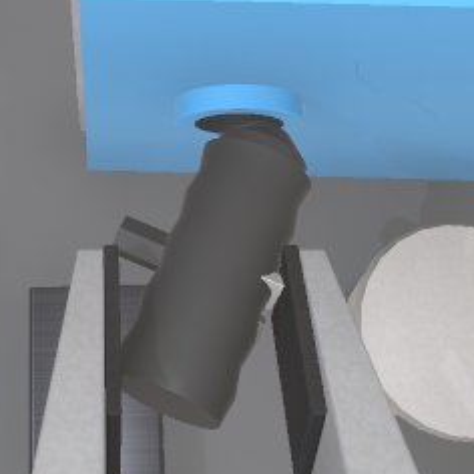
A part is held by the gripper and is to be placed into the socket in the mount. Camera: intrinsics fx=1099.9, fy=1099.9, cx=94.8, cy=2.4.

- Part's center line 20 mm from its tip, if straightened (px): (274, 274)
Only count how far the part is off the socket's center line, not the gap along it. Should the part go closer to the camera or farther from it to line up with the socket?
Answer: Farther
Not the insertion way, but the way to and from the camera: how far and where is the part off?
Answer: 9.6 mm too close to the camera
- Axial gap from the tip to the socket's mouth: 3.7 mm
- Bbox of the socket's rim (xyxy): [194, 113, 284, 134]
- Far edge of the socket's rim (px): (239, 134)
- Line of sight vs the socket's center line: 76.2 degrees
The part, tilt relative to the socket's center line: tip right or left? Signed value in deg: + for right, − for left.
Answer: 20.5
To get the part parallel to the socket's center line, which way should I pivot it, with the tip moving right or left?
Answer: Left
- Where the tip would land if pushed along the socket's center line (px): (270, 108)
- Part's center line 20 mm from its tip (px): (222, 256)
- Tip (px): (270, 132)
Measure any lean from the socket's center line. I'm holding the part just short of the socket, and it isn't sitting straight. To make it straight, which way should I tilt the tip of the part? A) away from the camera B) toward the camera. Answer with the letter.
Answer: B
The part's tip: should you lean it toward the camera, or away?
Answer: toward
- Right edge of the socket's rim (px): (284, 124)
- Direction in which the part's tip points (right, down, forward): [0.40, -0.78, 0.47]
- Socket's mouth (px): (239, 124)
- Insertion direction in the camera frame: [0.03, -0.94, 0.34]
